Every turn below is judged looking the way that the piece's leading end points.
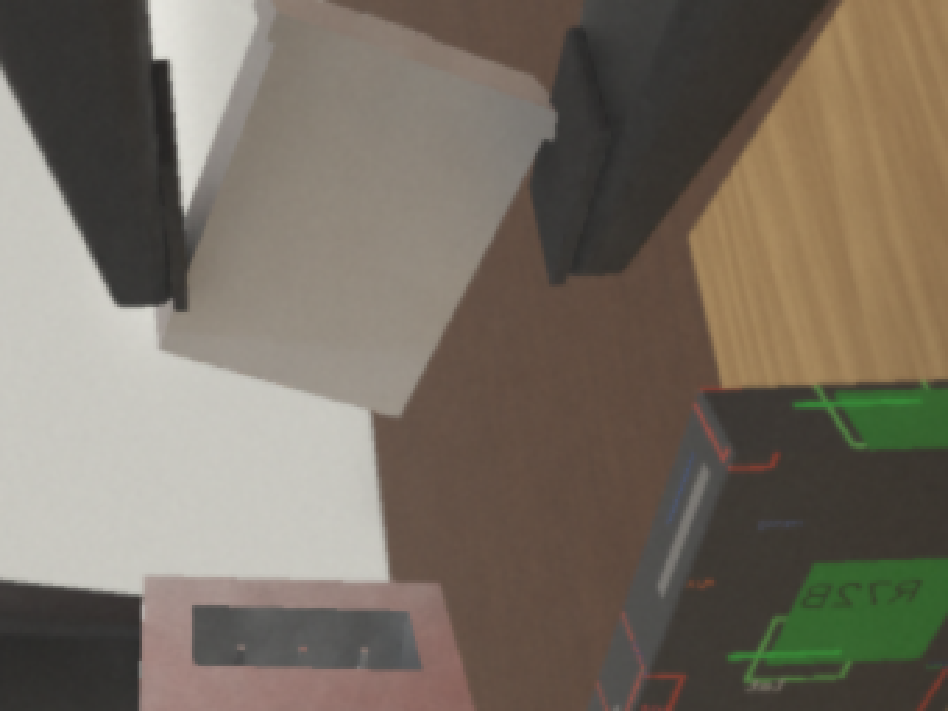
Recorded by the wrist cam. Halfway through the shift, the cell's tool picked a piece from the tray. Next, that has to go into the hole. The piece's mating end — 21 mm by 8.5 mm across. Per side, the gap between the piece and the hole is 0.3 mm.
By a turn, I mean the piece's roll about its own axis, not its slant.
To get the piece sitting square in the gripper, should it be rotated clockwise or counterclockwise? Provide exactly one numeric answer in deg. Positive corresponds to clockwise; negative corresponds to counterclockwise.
3
